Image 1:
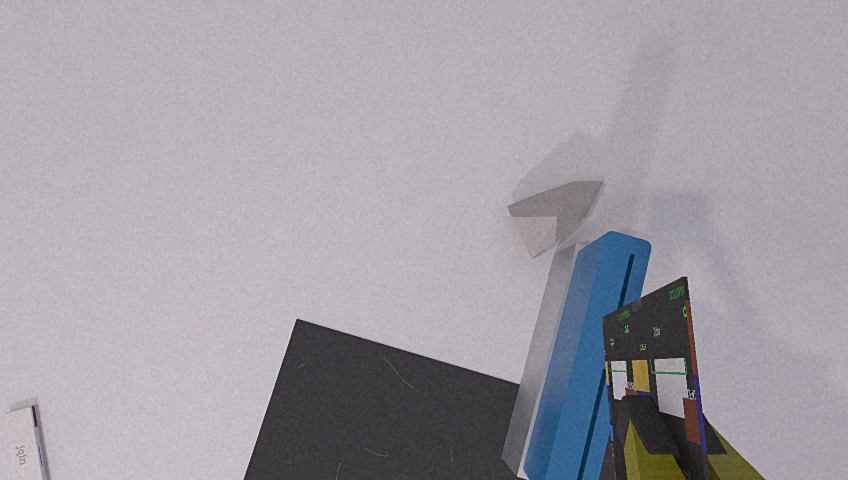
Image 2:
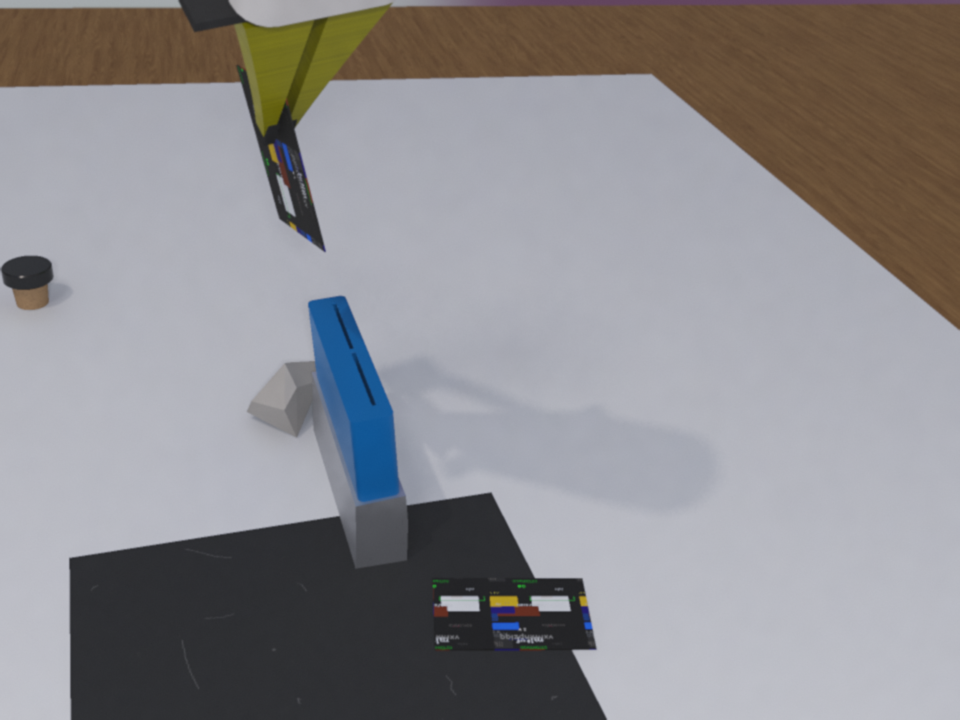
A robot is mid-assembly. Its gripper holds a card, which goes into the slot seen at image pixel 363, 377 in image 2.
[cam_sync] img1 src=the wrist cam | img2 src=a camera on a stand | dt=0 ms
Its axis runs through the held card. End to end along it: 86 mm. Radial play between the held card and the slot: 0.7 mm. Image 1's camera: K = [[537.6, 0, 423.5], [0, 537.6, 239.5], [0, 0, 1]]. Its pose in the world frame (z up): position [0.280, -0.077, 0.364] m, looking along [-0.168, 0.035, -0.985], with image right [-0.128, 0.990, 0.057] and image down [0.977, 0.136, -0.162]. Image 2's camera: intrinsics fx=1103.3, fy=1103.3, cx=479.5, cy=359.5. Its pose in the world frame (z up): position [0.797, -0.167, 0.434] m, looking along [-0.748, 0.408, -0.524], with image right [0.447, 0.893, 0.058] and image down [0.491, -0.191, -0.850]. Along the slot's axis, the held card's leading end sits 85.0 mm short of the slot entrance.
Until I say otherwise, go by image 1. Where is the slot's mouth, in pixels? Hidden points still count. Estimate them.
[592, 425]
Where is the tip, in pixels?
[609, 399]
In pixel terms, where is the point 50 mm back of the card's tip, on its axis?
[648, 411]
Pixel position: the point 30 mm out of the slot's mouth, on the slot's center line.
[612, 436]
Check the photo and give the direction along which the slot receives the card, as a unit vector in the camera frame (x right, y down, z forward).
[0.02, 0.19, 0.98]
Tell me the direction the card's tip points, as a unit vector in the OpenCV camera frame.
[0.14, 0.23, 0.96]
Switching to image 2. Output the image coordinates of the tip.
[301, 235]
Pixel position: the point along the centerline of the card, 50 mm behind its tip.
[278, 146]
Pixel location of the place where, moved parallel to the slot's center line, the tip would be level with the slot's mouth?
[318, 371]
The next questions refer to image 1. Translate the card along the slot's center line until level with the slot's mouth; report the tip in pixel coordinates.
[554, 380]
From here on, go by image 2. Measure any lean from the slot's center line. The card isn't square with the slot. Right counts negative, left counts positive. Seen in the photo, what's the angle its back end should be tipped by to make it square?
-7°
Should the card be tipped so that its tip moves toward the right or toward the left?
Its tip should move toward the left.
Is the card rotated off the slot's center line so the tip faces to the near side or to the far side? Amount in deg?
Far side, 1°
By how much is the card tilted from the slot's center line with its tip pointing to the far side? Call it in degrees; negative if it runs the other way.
1
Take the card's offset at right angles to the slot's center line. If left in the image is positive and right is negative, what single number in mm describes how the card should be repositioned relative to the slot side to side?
-24.2 mm
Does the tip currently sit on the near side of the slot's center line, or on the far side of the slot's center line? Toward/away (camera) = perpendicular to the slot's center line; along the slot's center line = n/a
Far side
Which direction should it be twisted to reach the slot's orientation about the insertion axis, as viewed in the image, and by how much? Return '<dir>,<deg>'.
clockwise,17
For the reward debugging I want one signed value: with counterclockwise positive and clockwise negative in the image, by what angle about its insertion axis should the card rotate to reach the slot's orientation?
-17°
